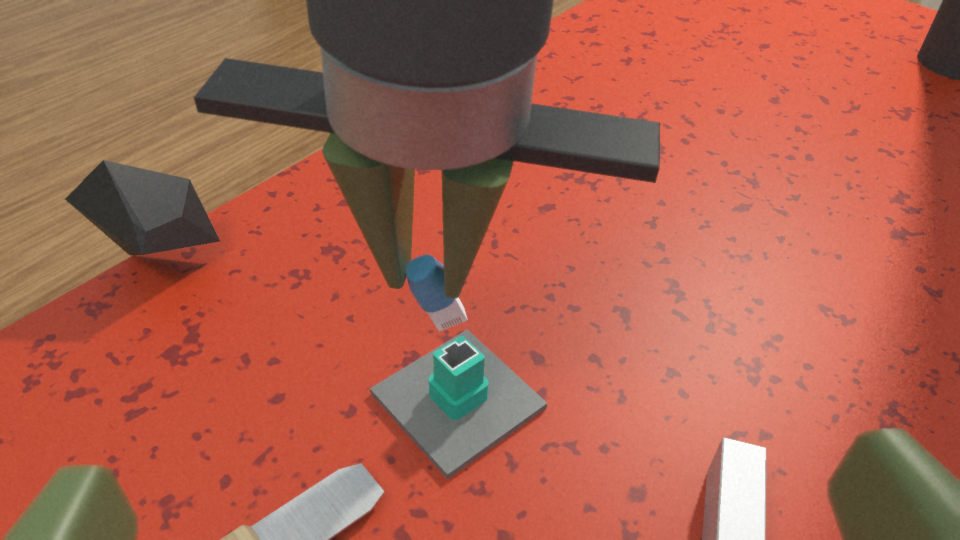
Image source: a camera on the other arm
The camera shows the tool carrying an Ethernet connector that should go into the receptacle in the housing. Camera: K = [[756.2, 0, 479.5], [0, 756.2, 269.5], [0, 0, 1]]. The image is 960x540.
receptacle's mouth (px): (458, 355)
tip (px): (451, 319)
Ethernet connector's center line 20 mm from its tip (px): (433, 288)
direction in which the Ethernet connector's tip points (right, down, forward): [0.31, 0.61, 0.73]
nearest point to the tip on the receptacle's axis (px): (459, 326)
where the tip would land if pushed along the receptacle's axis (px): (451, 348)
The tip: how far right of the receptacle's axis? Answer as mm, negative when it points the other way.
-3
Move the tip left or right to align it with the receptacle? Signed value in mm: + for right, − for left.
3
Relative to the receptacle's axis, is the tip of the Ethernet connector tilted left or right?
right
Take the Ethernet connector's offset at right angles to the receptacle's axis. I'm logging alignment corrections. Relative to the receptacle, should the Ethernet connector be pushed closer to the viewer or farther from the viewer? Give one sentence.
It should be pushed closer to the viewer.
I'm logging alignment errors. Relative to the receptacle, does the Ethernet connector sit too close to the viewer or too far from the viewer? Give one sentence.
It sits too far from the viewer.
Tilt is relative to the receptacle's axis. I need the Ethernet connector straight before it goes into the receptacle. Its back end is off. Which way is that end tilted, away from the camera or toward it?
Toward the camera.
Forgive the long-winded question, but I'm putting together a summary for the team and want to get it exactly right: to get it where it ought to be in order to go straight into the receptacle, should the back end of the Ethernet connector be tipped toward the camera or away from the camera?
Away
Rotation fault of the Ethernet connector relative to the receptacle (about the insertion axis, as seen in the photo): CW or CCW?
CW
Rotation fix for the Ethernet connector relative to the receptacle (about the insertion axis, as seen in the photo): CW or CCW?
CCW
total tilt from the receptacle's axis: 21 deg
